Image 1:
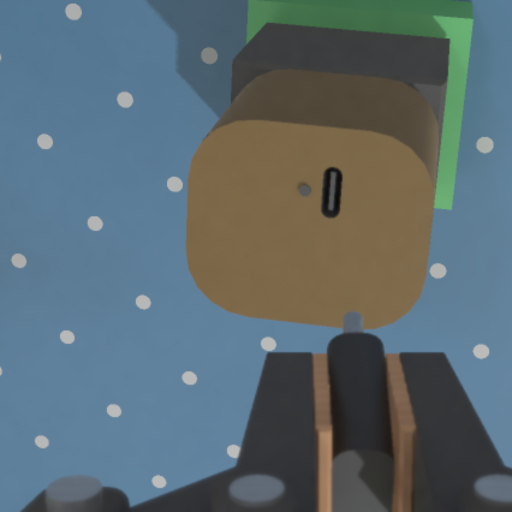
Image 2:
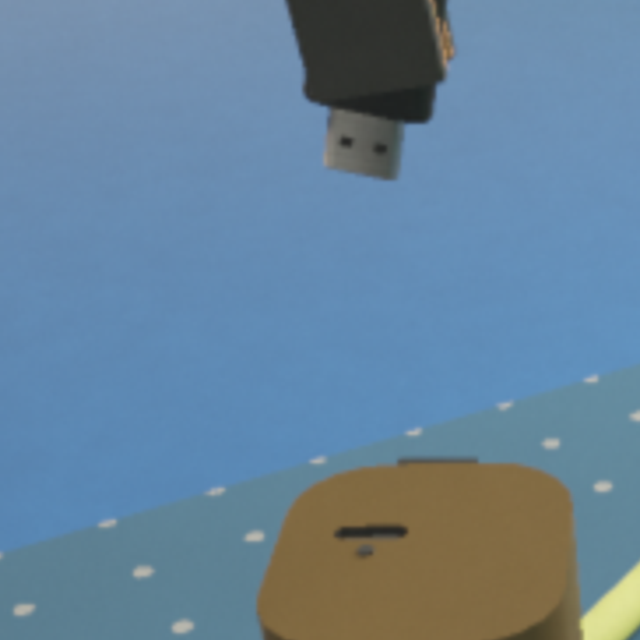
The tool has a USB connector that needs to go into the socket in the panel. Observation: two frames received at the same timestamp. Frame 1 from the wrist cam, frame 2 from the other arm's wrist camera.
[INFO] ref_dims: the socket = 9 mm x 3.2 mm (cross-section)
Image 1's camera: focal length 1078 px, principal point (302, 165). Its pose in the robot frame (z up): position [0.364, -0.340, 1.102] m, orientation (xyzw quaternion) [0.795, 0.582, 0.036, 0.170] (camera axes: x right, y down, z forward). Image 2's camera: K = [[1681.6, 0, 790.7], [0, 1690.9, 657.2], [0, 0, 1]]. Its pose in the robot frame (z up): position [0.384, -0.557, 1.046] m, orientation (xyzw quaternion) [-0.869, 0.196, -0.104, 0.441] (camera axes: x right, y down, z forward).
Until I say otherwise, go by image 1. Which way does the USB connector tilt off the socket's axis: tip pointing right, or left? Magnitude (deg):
11° left
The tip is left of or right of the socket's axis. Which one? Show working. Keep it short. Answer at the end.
Tip at (352, 335), socket at (331, 192)
Gap along the axis ≈ 42.0 mm
Pushed straight in, it lands at (376, 217)
Its miss has a component of 50.3 px right
Scale that way ≈ 6.1 px/mm
Offset = 50.3 / 6.1 = 8.2 mm
Final answer: right
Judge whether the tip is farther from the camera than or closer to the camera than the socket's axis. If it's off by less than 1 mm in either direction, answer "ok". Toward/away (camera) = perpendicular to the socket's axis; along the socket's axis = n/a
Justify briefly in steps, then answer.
Image 1: tip at (352, 335), socket at (331, 192)
Image 2: tip at (361, 173), socket at (371, 532)
Let g be the gap along the axis, d the offset away from image 1's camera, and s the offset to the right in image 1
s ≈ 8.2 mm
In image 1 it looks 16.4 mm out along the axis: 0.35 g + 0.93 d - 0.06 s = 16.4
In image 2 it looks 39.5 mm out along the axis: 0.86 g - 0.2 d + 0.47 s = 39.5
Solving: g = 42.0 mm, d = 2.4 mm
Final answer: farther
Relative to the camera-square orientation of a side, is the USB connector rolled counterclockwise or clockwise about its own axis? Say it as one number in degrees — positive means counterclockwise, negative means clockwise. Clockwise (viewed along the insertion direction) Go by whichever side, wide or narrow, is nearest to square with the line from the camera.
-4
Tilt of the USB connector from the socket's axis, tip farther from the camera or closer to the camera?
closer
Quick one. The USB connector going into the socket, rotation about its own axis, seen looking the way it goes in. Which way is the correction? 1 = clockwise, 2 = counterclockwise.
1
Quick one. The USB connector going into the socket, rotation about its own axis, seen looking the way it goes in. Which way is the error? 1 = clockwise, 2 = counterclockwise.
2
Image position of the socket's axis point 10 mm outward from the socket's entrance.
(324, 214)
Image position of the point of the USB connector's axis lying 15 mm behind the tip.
(357, 420)
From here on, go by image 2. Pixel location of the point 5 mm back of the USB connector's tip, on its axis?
(366, 127)
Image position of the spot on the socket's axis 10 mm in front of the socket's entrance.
(359, 460)
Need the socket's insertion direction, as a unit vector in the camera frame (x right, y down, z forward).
[-0.01, 0.81, 0.59]
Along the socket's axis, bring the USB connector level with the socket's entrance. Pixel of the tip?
(408, 499)
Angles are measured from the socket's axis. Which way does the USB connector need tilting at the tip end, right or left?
Right
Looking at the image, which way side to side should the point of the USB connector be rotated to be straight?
Right
